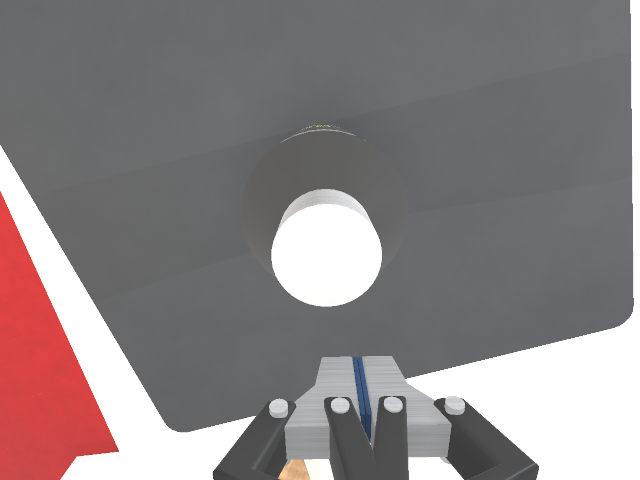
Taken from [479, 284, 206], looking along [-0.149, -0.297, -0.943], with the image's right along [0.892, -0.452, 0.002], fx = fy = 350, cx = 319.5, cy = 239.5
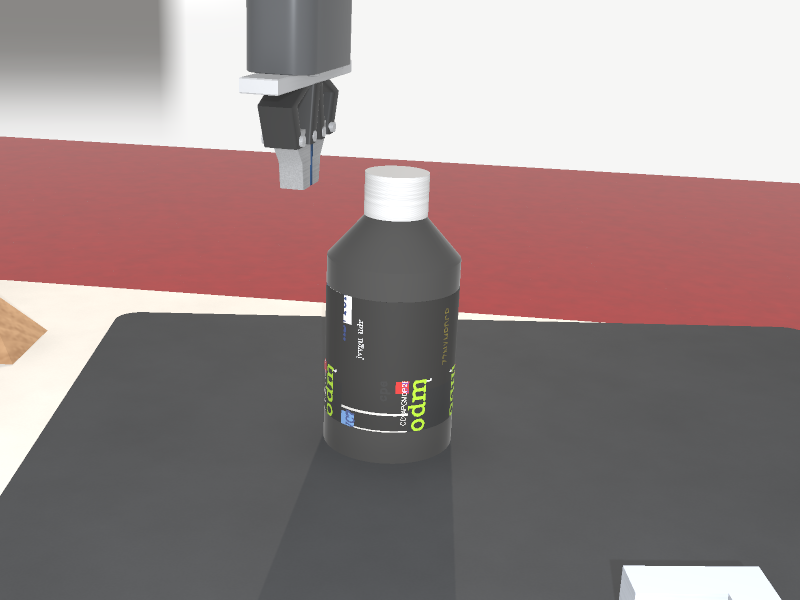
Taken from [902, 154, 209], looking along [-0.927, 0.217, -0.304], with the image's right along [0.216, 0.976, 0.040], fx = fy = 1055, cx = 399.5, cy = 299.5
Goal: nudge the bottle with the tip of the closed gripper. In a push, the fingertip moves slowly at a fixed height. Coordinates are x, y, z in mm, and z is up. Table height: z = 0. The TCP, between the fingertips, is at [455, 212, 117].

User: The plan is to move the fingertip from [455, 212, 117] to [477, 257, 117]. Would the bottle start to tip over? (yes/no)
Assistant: yes
